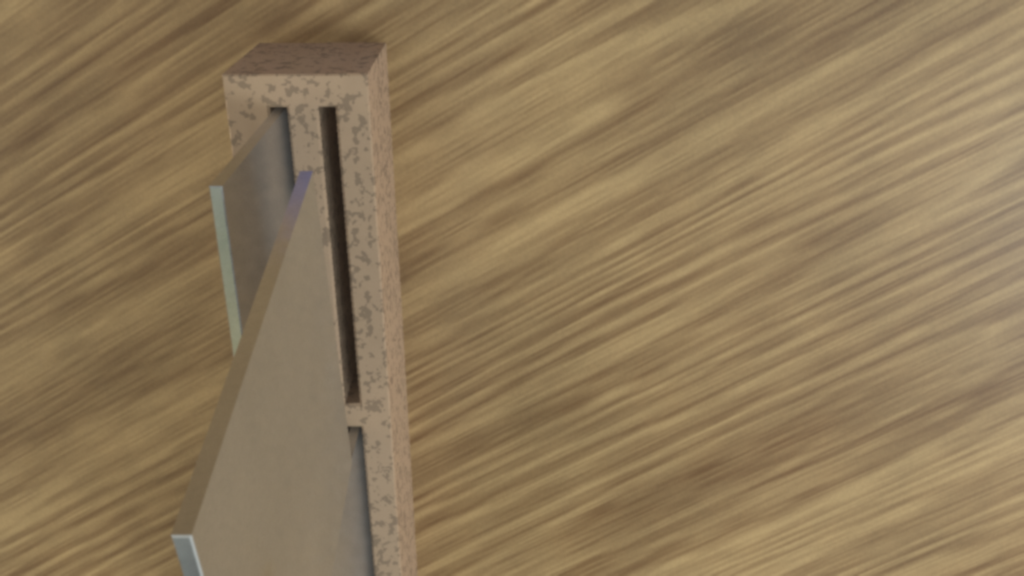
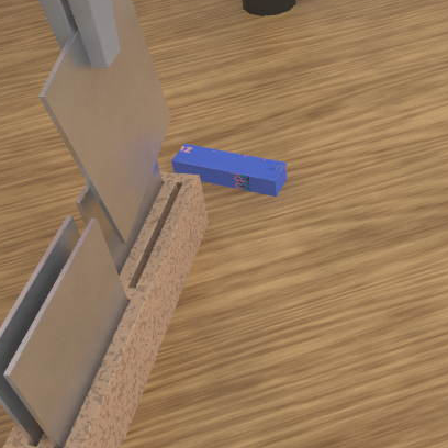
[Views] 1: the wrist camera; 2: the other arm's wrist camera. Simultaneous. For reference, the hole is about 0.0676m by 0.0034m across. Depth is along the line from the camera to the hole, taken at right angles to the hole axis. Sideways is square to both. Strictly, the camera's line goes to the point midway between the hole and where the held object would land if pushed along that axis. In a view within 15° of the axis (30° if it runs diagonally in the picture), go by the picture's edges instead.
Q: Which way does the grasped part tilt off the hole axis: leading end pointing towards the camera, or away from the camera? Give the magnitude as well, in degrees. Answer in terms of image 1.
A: Towards, 10°
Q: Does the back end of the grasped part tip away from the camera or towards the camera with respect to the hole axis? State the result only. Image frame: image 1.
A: Away
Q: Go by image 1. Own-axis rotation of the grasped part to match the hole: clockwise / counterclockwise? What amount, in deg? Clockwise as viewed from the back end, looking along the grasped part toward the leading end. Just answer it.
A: 0°
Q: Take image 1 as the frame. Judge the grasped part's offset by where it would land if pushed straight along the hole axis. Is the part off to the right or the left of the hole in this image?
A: The right
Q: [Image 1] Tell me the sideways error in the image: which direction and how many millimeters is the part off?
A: Right, 2 mm
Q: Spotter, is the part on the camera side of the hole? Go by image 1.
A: Yes
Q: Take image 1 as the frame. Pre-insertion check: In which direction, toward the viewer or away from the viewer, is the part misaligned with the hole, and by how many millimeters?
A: Toward the viewer, 1 mm
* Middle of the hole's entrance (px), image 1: (340, 266)
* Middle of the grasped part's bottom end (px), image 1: (329, 331)
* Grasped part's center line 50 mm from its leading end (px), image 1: (275, 553)
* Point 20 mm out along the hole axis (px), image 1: (323, 308)
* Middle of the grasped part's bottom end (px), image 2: (148, 177)
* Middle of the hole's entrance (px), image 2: (157, 230)
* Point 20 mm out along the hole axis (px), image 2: (147, 196)
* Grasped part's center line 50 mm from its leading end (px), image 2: (107, 81)
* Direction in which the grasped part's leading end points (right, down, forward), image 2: [0.14, 0.50, 0.85]
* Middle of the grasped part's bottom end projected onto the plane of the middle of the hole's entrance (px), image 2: (163, 230)
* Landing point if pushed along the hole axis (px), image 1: (353, 264)
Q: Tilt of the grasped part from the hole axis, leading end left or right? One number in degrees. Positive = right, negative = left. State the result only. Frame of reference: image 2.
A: 5
